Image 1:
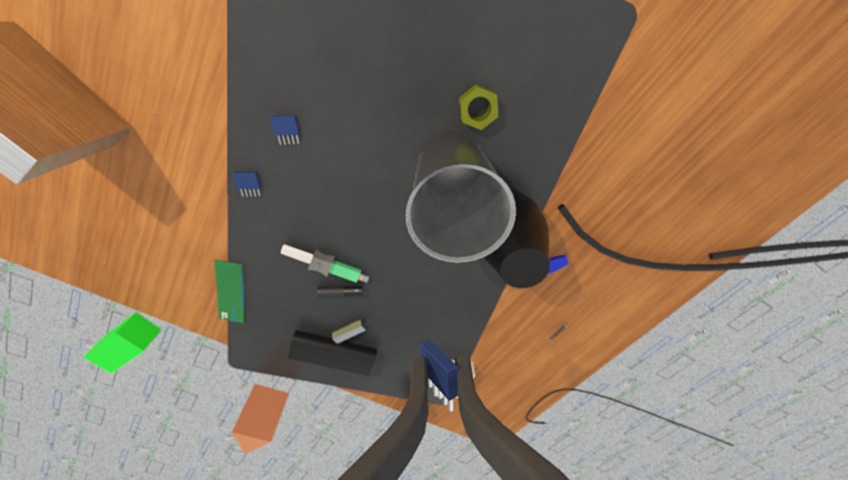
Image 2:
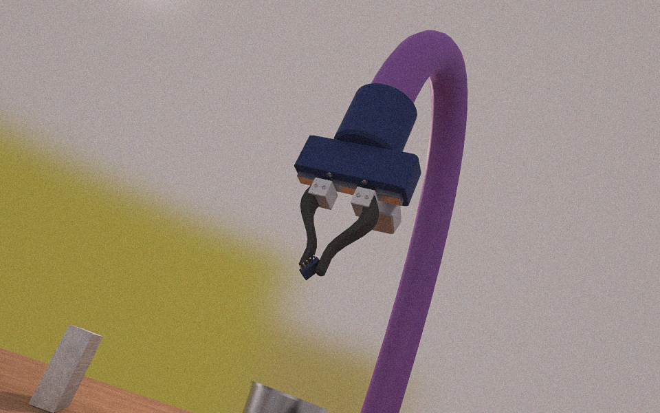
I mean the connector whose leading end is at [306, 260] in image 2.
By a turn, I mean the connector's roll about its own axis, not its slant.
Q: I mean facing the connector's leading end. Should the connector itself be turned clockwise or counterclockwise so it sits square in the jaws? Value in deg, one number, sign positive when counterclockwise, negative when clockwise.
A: 32
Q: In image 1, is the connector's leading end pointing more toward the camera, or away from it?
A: Away
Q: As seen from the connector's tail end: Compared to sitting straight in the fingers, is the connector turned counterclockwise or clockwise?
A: Counterclockwise
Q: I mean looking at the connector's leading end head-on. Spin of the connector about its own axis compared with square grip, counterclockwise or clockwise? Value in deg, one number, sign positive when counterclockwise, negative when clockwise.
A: -32
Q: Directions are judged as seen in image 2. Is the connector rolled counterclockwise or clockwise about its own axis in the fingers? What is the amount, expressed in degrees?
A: 32 degrees clockwise
